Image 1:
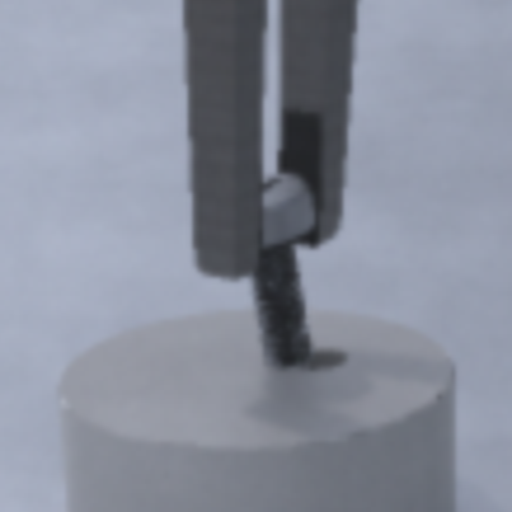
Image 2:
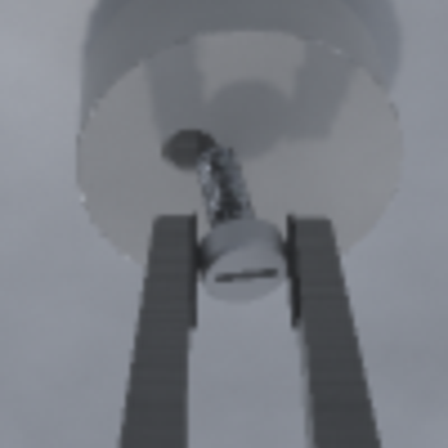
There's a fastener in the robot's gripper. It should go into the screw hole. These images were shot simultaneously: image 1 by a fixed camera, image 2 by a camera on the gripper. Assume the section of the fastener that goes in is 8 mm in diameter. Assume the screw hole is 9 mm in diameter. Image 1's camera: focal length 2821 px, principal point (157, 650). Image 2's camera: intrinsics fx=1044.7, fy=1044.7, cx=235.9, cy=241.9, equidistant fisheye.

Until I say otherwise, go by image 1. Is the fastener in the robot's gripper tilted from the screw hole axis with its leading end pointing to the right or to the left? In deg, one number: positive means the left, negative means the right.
-7.3
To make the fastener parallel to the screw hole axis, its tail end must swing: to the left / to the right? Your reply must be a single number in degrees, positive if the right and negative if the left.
7.3
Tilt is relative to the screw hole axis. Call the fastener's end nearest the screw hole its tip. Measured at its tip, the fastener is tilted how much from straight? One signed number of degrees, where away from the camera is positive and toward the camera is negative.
+3.5°
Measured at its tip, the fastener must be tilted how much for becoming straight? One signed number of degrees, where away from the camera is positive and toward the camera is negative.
-3.5°
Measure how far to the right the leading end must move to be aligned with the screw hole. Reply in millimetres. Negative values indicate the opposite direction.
4.2
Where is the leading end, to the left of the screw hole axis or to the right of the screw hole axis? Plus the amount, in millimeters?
Left, 4.2 mm
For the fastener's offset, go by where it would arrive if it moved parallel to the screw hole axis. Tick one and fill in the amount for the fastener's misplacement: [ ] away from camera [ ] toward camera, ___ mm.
Toward camera, 3.1 mm
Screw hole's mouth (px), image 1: (317, 358)
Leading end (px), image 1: (289, 360)
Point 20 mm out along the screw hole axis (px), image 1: (312, 235)
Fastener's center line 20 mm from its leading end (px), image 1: (268, 240)
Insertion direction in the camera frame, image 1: [0.06, 0.90, 0.44]
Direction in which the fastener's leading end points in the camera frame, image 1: [0.19, 0.86, 0.48]
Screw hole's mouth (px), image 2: (189, 150)
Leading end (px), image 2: (216, 161)
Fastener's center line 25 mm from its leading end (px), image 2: (243, 262)
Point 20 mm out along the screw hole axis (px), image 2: (193, 223)
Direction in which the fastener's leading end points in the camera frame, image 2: [-0.19, -0.72, 0.67]
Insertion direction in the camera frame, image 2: [-0.07, -0.68, 0.73]
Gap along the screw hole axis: 1.1 mm
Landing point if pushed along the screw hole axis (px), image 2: (216, 158)
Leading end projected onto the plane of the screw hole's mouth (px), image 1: (290, 366)
